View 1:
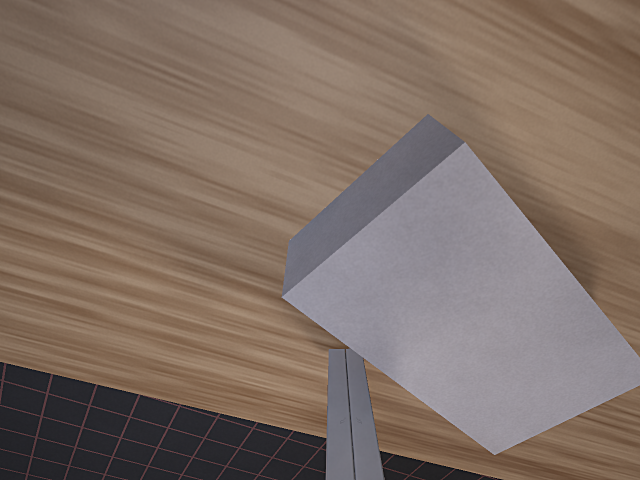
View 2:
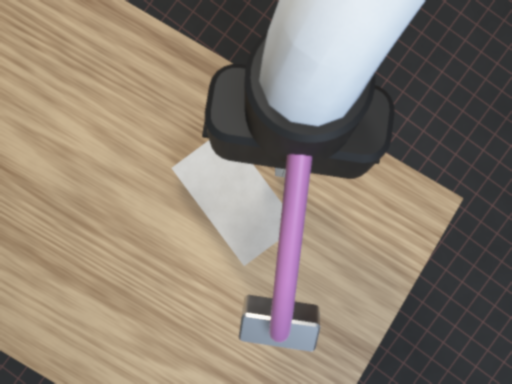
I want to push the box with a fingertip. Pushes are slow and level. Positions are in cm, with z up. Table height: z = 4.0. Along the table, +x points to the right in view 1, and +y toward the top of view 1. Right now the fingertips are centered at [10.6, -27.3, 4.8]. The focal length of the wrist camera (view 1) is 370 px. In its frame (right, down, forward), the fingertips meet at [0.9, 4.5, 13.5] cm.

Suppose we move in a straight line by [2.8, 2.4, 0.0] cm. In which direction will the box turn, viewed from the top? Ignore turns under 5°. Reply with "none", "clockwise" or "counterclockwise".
none

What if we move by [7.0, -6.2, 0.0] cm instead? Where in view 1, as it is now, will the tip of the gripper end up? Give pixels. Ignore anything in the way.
[496, 459]
